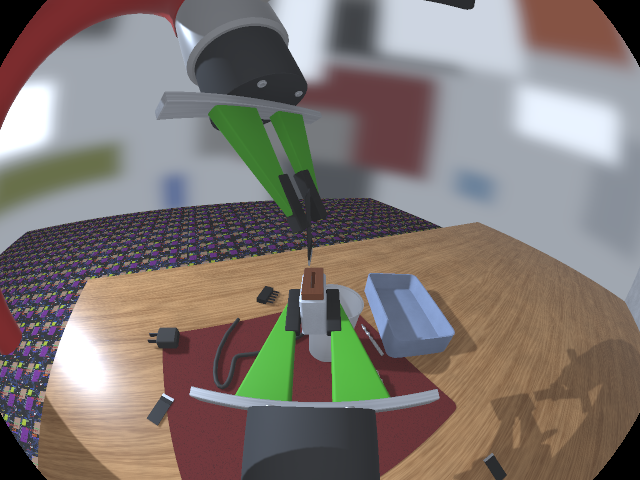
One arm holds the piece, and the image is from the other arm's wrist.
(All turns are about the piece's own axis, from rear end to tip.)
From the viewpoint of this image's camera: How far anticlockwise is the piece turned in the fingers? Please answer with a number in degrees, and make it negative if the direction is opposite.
+24
